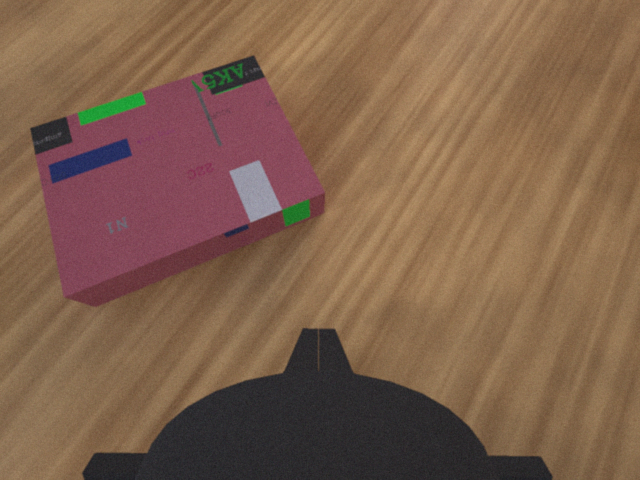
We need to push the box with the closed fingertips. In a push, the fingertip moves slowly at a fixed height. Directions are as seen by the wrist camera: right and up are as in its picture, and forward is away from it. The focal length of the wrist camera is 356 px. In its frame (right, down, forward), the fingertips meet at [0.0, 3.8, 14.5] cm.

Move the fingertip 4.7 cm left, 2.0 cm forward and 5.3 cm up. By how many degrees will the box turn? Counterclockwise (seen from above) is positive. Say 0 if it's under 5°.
0

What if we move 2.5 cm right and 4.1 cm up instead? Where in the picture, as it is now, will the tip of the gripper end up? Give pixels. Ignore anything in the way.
[379, 233]
